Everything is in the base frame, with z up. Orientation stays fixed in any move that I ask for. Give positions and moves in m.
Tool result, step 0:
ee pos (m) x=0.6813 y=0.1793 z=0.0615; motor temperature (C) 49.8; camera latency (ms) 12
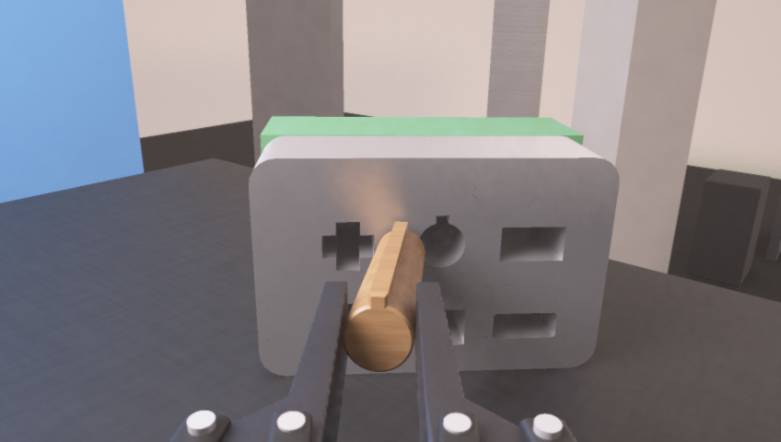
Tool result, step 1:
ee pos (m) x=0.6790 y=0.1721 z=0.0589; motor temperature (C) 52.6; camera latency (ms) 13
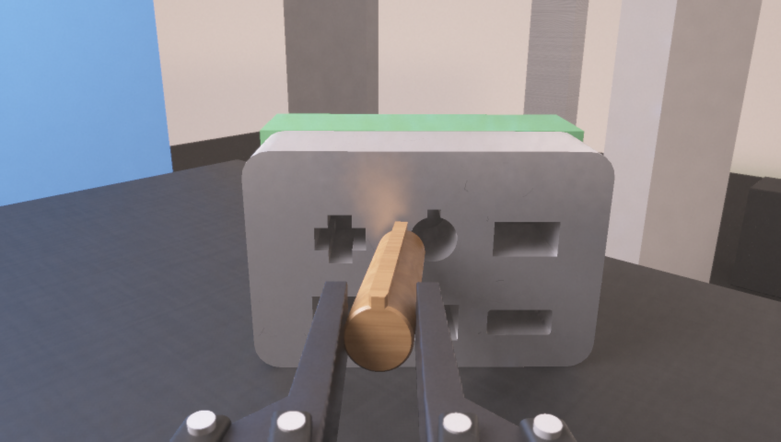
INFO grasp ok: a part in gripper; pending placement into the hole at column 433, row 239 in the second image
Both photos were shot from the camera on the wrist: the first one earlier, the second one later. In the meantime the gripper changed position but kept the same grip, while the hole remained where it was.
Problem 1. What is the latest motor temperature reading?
52.6 C

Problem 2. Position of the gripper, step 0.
x=0.6813 y=0.1793 z=0.0615
